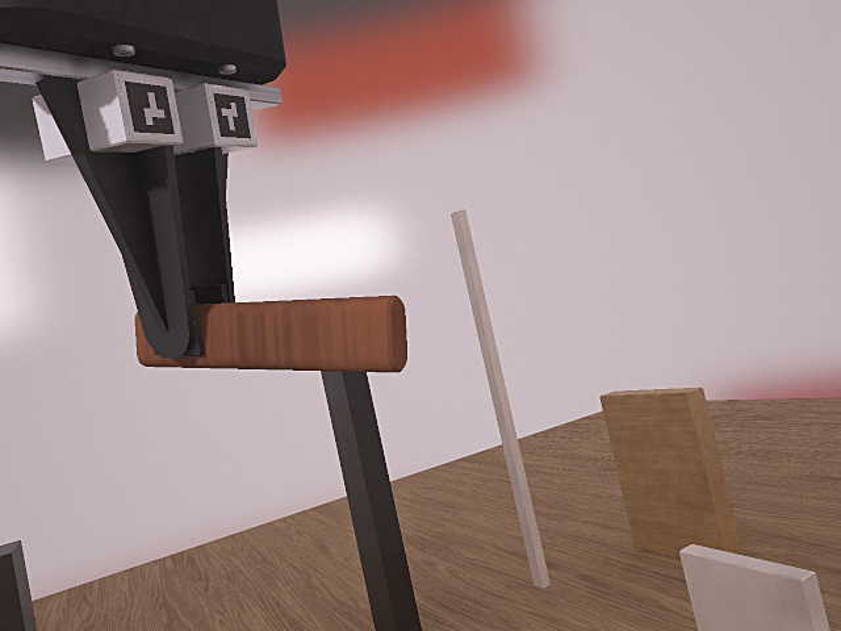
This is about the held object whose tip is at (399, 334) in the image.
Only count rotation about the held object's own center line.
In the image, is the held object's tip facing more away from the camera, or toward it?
toward
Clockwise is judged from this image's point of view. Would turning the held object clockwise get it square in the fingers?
no
